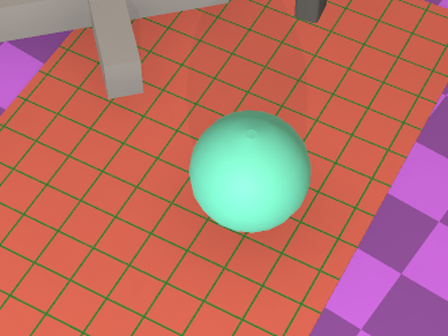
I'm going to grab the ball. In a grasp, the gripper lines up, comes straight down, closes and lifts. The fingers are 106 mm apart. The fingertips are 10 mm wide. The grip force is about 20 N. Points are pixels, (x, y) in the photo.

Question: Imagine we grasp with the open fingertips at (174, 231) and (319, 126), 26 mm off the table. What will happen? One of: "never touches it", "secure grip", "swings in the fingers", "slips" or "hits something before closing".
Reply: secure grip
